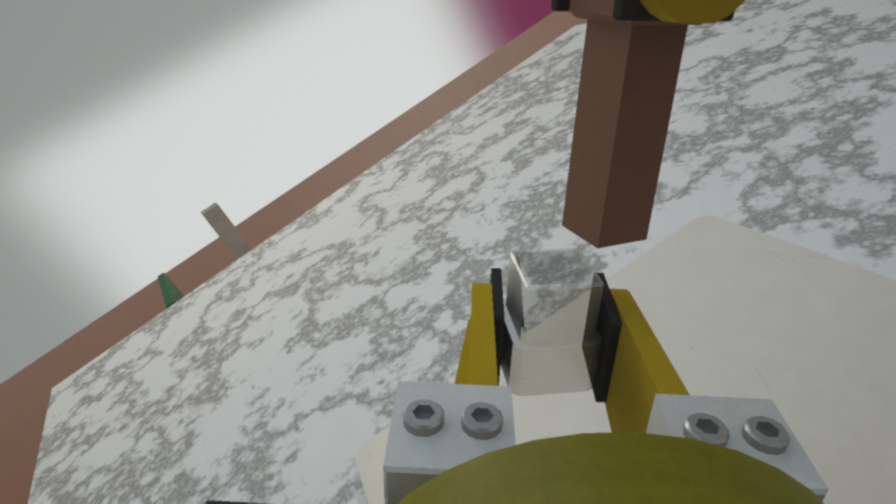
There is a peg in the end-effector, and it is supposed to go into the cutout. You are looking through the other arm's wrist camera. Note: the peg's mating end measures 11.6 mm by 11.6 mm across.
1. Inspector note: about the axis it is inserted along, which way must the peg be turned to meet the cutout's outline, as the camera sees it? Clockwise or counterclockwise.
clockwise

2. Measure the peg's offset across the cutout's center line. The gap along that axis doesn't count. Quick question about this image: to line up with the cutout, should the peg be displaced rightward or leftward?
It should be displaced leftward.

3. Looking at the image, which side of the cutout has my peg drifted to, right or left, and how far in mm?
Right, 8.3 mm

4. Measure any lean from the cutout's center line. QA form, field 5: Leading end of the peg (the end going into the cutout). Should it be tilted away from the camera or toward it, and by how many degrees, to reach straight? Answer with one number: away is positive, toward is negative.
3.2°

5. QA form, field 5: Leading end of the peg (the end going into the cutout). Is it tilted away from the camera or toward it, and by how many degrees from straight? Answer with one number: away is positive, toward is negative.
-3.2°

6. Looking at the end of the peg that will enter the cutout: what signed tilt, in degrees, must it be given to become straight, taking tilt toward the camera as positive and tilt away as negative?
-3.2°
